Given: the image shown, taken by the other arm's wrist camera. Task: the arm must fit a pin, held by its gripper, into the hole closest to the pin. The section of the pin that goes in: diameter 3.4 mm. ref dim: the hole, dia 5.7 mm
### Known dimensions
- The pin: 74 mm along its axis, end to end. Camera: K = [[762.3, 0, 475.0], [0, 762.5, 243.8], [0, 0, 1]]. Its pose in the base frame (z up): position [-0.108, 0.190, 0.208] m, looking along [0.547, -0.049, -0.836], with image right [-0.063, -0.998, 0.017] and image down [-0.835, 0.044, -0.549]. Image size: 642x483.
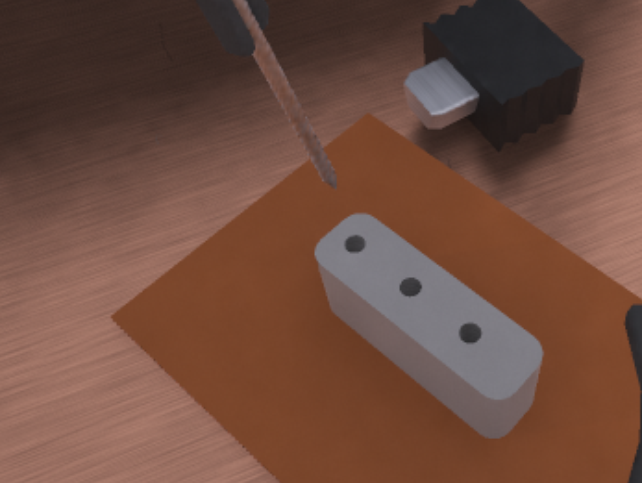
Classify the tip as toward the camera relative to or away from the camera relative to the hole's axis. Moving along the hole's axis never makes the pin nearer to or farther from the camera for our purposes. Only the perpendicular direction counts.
Toward

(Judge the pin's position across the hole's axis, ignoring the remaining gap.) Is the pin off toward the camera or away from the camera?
toward the camera

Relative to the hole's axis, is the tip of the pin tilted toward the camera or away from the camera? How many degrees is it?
Away, 2 degrees

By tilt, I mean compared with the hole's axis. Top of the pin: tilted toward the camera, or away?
Toward

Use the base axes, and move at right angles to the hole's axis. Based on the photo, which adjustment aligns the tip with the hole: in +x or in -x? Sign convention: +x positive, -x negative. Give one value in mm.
3.1

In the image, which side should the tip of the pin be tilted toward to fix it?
Left

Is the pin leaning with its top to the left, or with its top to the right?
Top to the left

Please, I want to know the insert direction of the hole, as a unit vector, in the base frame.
[0.00, 0.00, -1.00]

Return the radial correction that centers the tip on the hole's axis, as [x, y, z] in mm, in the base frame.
[3.1, -1.2, 0.0]

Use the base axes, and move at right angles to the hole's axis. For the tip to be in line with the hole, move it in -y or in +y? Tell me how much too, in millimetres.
-y, 1.2 mm

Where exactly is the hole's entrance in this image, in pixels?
(355, 244)

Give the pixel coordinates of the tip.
(335, 188)

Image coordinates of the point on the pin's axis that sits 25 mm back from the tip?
(300, 123)

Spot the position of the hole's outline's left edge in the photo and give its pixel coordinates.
(344, 246)

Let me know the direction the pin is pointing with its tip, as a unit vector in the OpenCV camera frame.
[0.13, 0.48, 0.87]

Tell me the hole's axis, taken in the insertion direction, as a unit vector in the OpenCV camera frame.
[-0.02, 0.55, 0.84]

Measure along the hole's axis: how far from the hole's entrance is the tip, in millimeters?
28.6 mm

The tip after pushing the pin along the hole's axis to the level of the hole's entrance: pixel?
(350, 254)
